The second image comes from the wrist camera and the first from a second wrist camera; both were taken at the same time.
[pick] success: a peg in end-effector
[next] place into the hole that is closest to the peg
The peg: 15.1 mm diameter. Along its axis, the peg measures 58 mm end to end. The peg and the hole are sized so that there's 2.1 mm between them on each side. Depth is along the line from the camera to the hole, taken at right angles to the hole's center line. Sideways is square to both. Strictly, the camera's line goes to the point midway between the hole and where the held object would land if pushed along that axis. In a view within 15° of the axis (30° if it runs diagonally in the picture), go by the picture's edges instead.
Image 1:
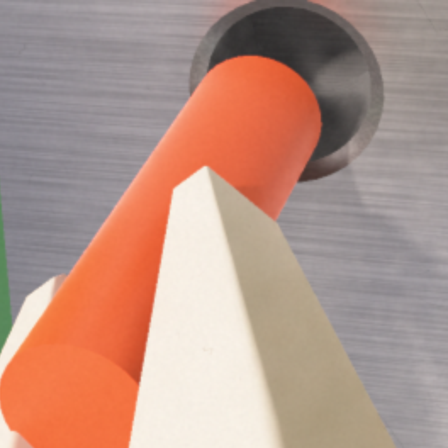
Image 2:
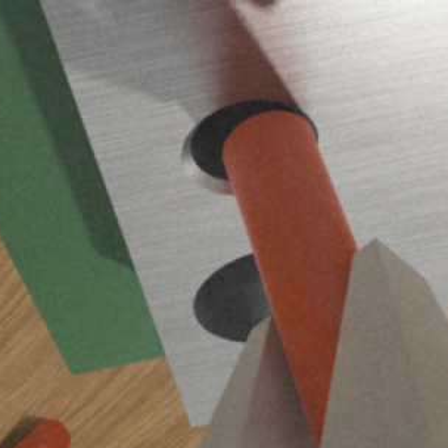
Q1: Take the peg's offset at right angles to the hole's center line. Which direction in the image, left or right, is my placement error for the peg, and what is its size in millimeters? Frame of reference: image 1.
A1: Left, 1.6 mm
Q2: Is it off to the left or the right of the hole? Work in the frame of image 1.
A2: left
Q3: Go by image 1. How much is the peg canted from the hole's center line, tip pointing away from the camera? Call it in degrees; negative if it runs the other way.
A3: -6
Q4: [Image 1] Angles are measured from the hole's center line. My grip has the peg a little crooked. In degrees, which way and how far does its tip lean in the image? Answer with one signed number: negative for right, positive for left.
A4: -2°
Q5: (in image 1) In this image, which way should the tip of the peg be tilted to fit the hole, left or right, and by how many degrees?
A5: Left, 2 degrees
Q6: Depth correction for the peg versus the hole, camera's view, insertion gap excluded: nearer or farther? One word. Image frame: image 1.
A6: nearer
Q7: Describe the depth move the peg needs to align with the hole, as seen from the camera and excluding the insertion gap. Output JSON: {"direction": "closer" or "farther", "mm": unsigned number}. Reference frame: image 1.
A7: {"direction": "closer", "mm": 3.2}
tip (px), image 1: (257, 116)
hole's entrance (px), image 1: (285, 92)
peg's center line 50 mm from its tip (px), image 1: (106, 363)
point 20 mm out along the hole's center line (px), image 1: (249, 166)
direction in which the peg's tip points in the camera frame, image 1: [0.35, -0.58, 0.73]
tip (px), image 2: (268, 147)
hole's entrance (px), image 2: (250, 150)
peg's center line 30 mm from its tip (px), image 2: (318, 289)
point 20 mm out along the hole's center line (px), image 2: (272, 248)
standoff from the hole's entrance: 2.1 mm
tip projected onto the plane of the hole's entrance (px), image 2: (265, 137)
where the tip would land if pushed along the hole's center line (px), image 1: (261, 109)
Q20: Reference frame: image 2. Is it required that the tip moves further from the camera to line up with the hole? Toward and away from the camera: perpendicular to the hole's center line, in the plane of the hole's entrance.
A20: yes
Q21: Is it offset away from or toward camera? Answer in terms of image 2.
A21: Toward
